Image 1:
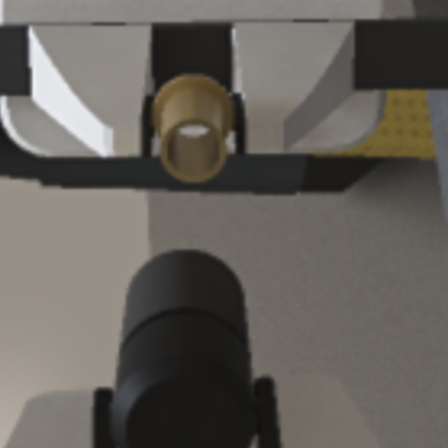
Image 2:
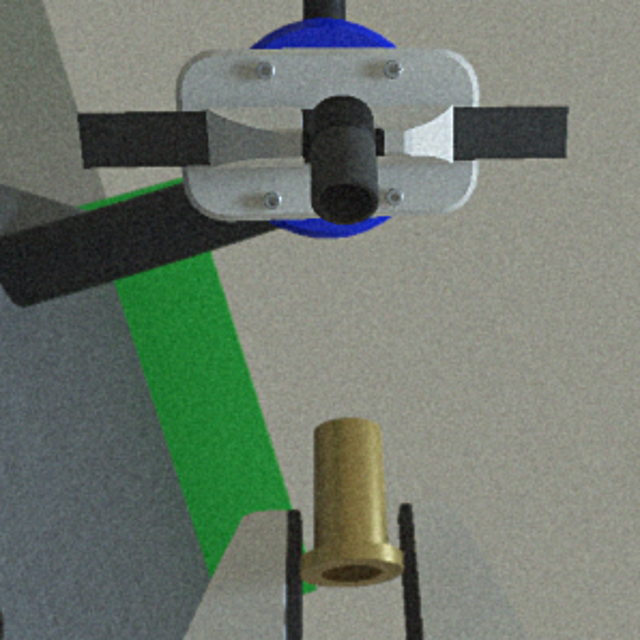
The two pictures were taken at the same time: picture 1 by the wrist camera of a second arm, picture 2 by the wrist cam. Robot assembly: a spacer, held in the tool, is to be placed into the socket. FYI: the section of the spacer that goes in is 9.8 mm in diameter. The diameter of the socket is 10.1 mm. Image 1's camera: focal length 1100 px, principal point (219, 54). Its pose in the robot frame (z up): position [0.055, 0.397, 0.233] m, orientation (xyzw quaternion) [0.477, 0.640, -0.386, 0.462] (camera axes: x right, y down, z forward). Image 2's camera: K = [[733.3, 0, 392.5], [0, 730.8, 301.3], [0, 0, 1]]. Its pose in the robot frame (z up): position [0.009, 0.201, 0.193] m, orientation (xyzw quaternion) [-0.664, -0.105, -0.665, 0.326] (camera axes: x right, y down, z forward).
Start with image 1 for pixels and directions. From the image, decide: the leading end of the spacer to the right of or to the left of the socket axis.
Right
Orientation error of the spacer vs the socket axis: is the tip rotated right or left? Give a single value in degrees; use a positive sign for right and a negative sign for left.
0.0
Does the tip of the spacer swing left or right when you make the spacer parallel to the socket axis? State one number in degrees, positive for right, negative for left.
0.0
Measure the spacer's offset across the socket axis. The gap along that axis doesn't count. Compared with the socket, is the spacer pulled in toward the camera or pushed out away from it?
Pulled in
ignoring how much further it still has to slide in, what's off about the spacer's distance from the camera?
it's too close
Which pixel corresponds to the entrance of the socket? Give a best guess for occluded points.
(185, 302)
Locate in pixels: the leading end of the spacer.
(193, 151)
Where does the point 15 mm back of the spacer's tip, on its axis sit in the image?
(193, 121)
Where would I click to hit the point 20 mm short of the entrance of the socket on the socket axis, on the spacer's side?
(186, 230)
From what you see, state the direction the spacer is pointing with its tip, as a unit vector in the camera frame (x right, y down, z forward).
[0.02, 0.23, -0.97]
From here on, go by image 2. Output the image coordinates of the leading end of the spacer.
(347, 432)
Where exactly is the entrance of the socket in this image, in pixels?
(345, 203)
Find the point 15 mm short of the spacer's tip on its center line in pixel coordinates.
(350, 537)
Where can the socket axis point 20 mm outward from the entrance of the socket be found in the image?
(348, 291)
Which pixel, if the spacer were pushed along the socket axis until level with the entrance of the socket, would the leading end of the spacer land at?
(339, 197)
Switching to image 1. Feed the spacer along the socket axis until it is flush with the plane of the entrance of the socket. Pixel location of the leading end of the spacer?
(194, 288)
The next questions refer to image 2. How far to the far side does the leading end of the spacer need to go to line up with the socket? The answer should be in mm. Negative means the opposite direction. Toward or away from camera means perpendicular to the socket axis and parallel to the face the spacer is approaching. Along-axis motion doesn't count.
+1.6
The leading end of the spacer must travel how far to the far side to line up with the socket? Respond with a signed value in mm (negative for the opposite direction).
+1.6
